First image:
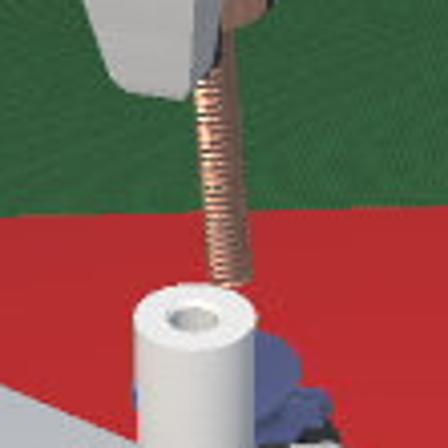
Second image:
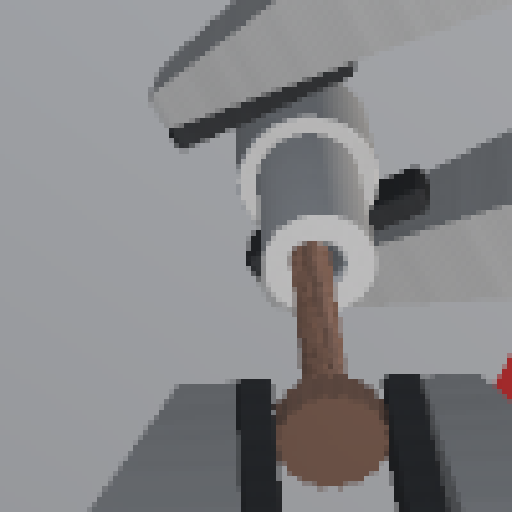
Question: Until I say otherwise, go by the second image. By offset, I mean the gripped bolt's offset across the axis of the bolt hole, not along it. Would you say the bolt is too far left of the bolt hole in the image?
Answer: Yes
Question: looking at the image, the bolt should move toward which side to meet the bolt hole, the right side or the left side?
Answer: the right side
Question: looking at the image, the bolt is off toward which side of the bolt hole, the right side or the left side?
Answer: the left side
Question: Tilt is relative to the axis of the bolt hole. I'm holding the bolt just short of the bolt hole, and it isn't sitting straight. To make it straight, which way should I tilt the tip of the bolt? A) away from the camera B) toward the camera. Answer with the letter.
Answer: A
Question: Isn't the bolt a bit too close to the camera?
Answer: Yes
